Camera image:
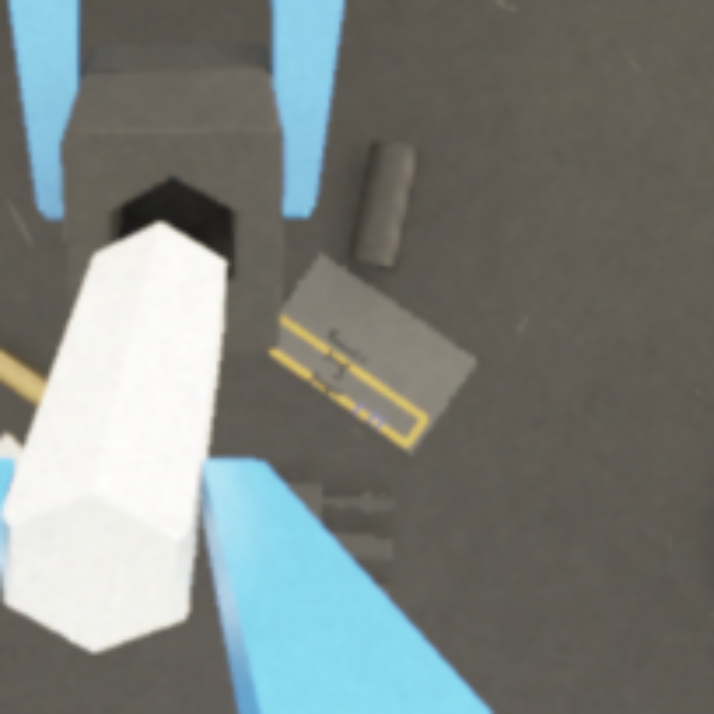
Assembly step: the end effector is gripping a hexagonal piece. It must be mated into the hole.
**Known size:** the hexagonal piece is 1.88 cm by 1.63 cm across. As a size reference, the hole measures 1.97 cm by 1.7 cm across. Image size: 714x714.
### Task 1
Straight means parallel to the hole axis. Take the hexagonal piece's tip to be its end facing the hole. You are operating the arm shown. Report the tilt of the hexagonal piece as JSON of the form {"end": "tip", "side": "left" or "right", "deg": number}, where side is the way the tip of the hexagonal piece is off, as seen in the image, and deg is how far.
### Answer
{"end": "tip", "side": "right", "deg": 4}

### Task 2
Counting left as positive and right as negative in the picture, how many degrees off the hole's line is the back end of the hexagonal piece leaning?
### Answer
4°

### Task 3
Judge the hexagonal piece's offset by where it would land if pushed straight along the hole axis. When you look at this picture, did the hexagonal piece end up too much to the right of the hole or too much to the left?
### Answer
left
